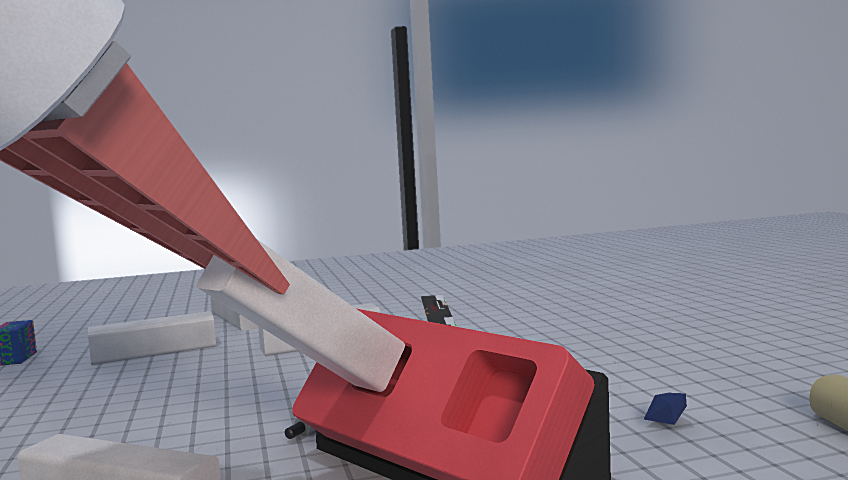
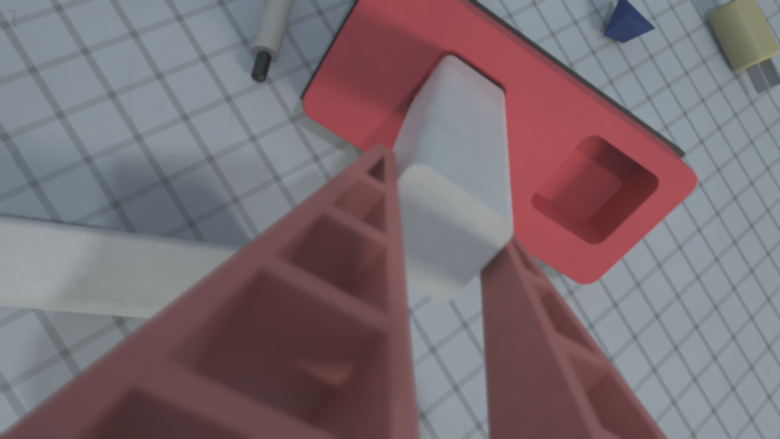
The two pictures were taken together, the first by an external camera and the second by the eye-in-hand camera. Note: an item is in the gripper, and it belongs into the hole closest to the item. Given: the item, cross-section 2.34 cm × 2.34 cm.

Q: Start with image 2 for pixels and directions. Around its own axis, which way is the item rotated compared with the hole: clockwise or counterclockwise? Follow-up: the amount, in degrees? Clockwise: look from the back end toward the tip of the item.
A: 0 deg
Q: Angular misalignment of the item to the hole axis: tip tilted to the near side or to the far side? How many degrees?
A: Far side, 1 deg
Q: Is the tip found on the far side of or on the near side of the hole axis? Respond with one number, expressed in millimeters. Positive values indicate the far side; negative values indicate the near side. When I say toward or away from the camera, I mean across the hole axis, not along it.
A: 0
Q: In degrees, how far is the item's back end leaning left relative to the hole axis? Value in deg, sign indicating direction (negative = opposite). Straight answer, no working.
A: 5
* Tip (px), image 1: (378, 363)
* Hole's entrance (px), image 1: (381, 366)
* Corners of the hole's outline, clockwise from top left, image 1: (375, 338), (412, 346), (387, 396), (351, 385)
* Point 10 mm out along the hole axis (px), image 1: (367, 355)
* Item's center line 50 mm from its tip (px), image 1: (293, 307)
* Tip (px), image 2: (456, 102)
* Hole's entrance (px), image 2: (455, 100)
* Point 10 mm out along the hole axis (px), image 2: (456, 109)
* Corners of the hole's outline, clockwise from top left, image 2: (446, 48), (507, 90), (463, 147), (404, 109)
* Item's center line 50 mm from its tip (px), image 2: (444, 164)
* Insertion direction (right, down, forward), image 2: [0.07, -0.50, 0.87]
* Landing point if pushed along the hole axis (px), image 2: (455, 100)
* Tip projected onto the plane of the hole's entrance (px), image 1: (382, 366)
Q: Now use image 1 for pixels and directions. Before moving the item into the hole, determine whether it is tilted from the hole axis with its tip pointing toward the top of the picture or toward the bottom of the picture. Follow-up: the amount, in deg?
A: Up, 4 deg
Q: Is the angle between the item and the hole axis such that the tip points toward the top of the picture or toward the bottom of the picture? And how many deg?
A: Up, 4 deg
